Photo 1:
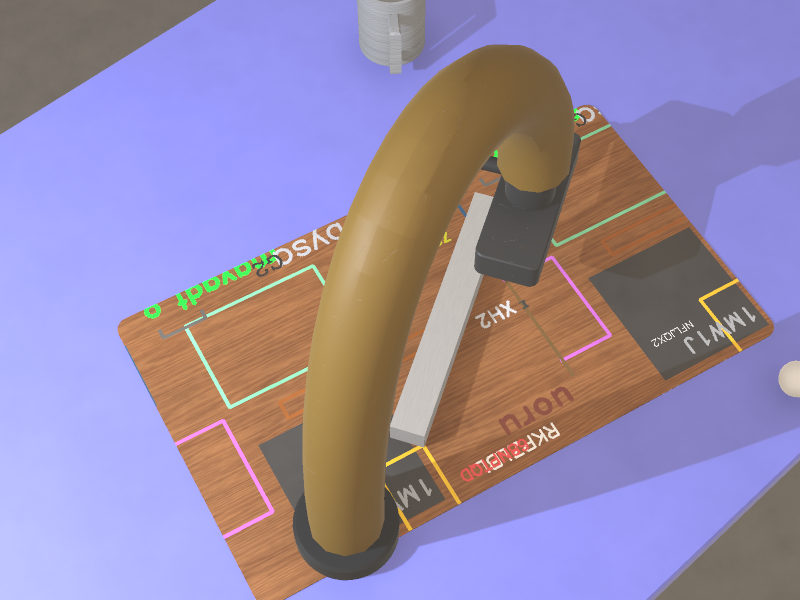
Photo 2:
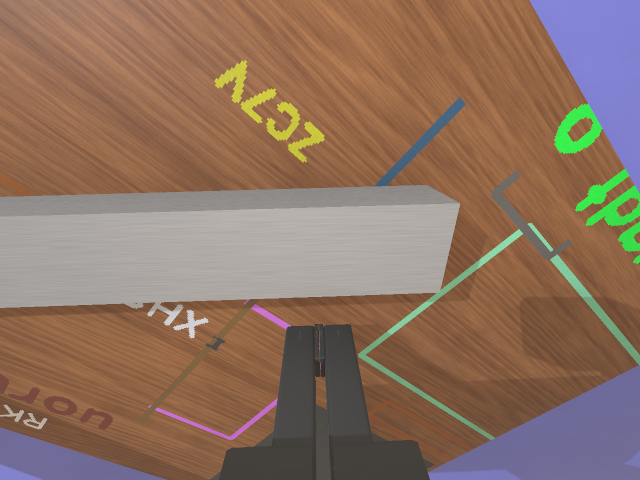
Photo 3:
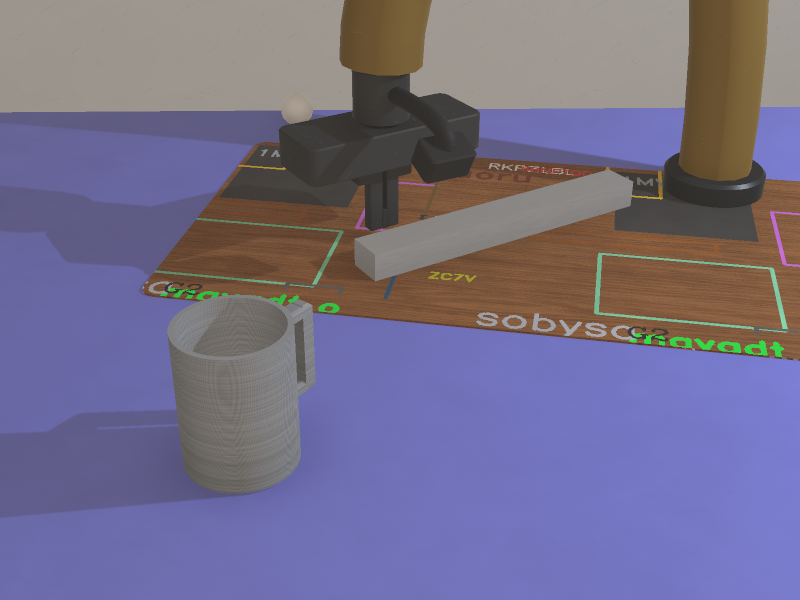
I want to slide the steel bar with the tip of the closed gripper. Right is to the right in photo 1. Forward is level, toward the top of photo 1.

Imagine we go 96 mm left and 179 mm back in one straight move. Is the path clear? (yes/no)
no
